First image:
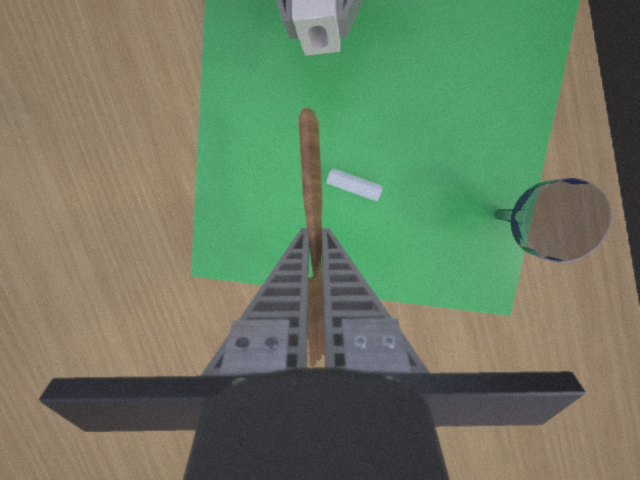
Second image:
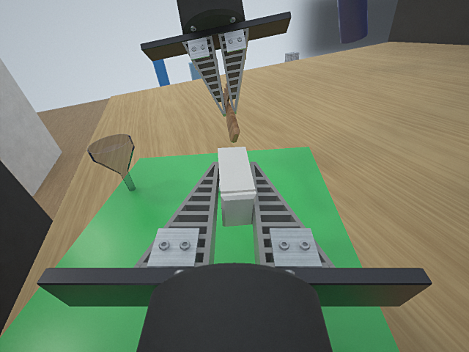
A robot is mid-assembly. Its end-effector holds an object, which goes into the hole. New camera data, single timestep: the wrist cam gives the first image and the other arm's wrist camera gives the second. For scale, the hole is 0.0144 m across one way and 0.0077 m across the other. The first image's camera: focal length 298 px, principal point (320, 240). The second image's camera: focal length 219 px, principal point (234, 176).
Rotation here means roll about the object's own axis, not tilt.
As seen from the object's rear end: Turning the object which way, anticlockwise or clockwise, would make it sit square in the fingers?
Clockwise

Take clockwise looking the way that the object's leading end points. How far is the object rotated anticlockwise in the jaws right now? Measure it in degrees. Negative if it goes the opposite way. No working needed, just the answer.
28.2
